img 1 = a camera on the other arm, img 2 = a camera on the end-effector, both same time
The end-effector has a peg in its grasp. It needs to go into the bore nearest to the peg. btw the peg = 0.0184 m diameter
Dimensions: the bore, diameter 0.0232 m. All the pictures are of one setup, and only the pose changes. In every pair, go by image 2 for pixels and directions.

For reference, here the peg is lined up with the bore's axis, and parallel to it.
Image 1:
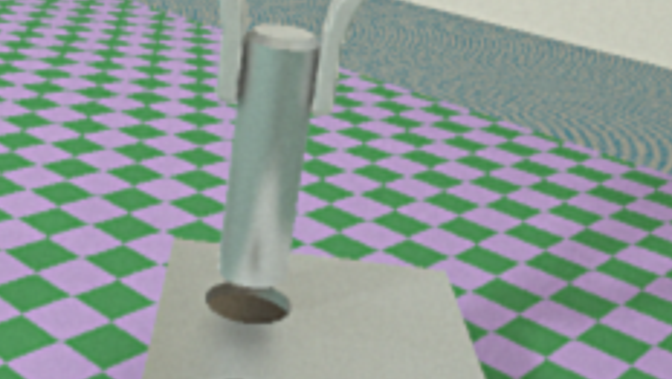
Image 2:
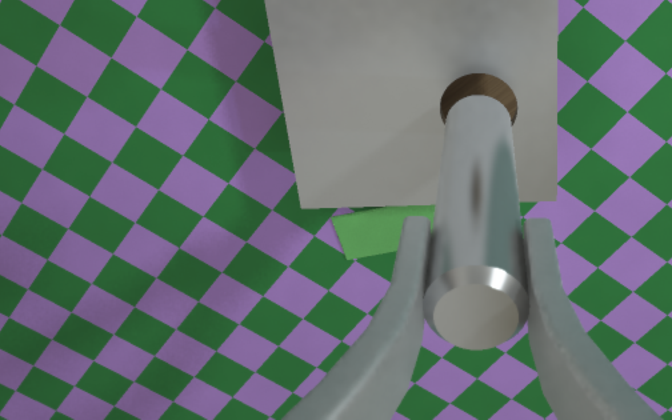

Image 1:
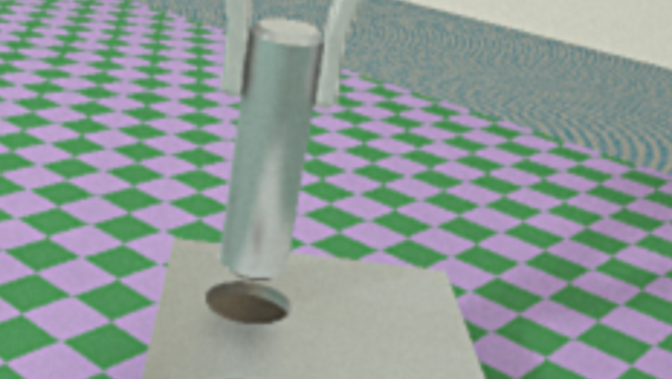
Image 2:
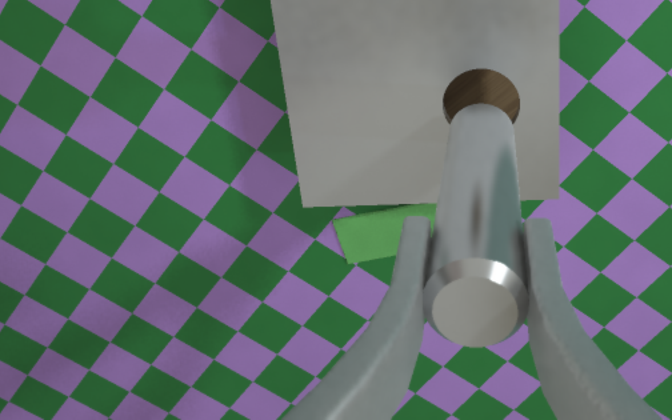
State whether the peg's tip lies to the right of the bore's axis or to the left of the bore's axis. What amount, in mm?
right, 0.1 mm
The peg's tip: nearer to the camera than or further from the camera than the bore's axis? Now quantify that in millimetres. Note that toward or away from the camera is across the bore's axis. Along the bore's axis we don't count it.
further, 4.0 mm
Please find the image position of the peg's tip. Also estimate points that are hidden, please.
[481, 130]
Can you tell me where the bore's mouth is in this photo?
[481, 104]

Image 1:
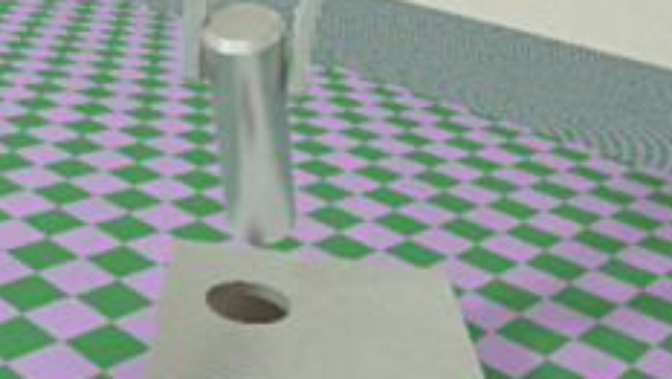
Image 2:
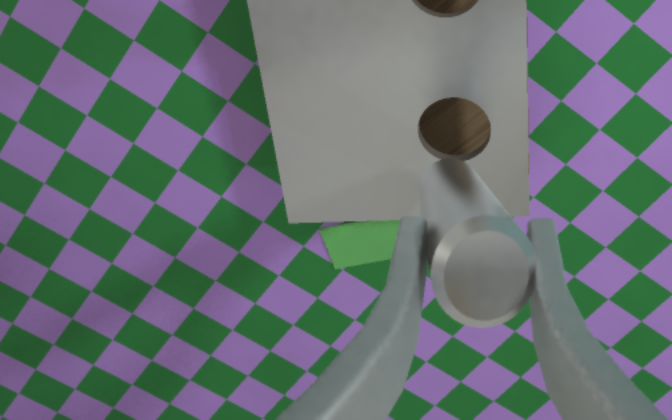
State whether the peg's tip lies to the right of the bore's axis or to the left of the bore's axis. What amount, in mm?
0.0 mm
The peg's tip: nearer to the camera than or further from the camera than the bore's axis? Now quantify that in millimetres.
further, 8.1 mm
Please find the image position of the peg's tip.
[448, 190]
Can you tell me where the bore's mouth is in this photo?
[454, 130]

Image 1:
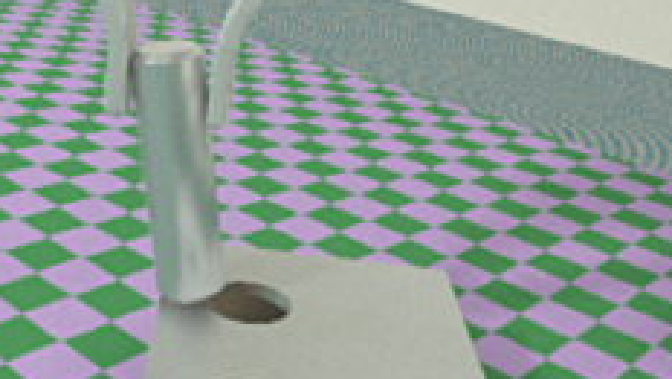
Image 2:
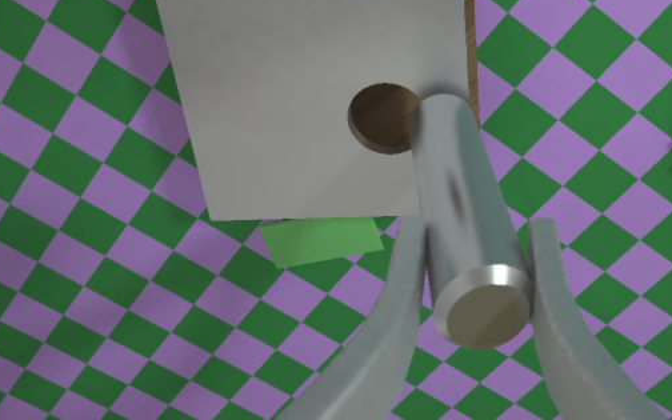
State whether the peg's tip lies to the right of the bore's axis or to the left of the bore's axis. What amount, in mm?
right, 14.6 mm
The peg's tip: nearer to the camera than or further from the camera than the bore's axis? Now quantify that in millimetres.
nearer, 4.4 mm
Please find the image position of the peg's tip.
[440, 120]
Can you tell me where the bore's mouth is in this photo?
[387, 119]

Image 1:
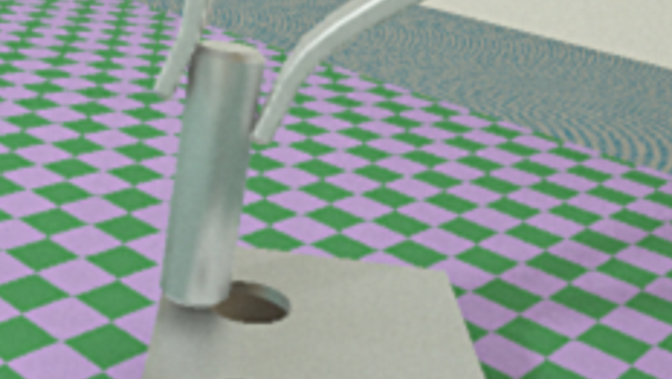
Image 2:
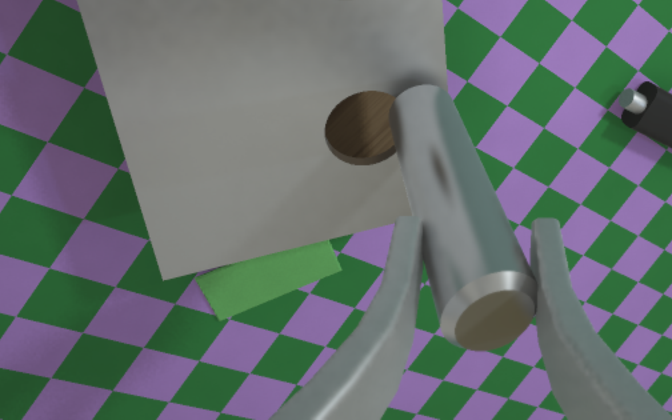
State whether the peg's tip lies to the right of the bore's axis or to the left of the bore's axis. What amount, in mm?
right, 15.2 mm
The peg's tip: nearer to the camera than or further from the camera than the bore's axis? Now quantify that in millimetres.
nearer, 0.8 mm
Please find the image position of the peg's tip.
[420, 109]
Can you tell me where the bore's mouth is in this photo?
[368, 128]
